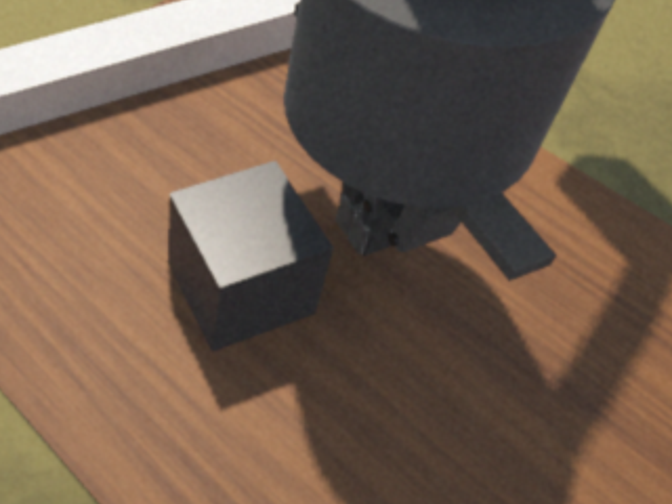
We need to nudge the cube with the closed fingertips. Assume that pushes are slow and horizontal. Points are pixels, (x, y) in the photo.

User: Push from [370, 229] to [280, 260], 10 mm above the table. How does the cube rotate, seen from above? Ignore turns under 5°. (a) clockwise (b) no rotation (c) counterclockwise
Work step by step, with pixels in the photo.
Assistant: In the photo, it goes mostly left.
The center of mass is at [244, 255]. Projected to the push's height, it's at [241, 272].
The push's line passes through the center of mass.
Pushing left, through the center of mass, slides it with almost no turn.
Answer: b
